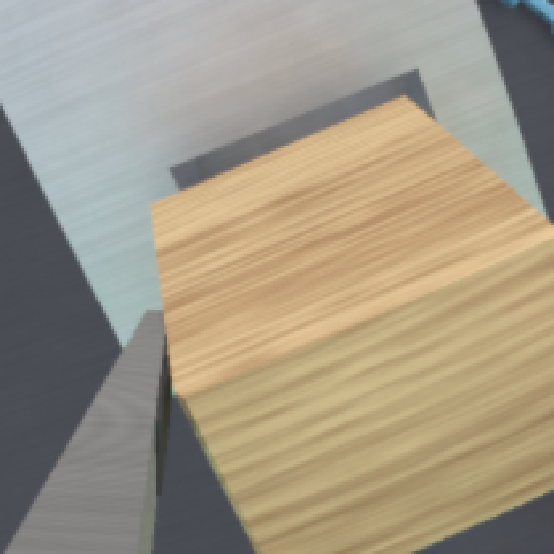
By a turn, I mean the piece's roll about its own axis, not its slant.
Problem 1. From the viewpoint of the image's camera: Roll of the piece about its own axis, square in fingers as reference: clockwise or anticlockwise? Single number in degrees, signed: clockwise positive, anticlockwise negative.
-24

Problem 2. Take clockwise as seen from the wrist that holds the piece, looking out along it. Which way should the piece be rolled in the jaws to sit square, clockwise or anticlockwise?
Clockwise

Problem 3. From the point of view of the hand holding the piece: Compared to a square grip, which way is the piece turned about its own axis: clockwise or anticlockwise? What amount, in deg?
24 degrees anticlockwise

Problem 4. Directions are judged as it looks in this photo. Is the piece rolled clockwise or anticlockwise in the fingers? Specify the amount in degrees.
24 degrees anticlockwise
